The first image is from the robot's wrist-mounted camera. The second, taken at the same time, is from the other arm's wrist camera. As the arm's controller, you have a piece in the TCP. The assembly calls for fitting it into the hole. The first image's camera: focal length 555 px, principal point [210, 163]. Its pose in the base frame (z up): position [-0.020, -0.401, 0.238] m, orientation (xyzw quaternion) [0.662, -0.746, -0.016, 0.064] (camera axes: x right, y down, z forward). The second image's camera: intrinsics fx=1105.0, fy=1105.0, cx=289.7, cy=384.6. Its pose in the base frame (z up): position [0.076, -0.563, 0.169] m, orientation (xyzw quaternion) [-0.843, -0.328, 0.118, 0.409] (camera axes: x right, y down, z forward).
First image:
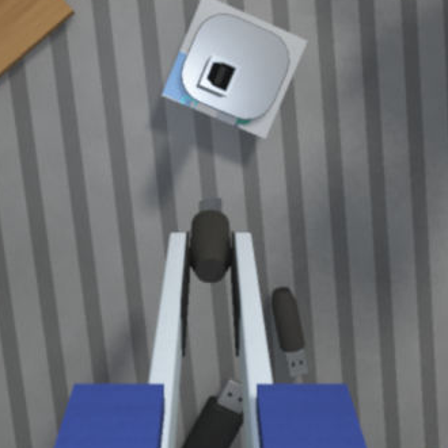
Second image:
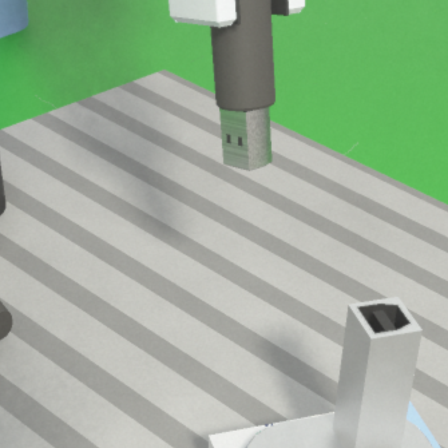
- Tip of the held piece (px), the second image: [249, 164]
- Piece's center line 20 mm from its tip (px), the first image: [210, 237]

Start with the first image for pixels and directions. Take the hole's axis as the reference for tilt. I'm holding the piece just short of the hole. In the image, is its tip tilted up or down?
Up

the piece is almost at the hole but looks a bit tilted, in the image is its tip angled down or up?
its tip is angled up.

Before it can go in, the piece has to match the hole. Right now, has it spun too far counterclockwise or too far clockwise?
counterclockwise

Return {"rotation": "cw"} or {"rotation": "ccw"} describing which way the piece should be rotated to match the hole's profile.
{"rotation": "cw"}
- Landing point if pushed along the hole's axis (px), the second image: [247, 211]
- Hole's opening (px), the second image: [385, 317]
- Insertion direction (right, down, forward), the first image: [-0.07, -0.11, 0.99]

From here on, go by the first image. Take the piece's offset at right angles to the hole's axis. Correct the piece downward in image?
No

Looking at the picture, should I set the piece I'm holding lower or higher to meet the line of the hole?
higher
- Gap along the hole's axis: 11.0 mm
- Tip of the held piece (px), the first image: [210, 208]
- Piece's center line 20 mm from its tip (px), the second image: [243, 63]
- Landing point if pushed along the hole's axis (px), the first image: [208, 202]
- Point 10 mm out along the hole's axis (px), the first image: [223, 73]
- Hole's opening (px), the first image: [220, 75]
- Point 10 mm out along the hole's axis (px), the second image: [391, 272]

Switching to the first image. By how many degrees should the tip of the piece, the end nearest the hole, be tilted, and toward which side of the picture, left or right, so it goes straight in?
4° to the left

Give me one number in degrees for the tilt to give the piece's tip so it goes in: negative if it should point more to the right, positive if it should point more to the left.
+4°
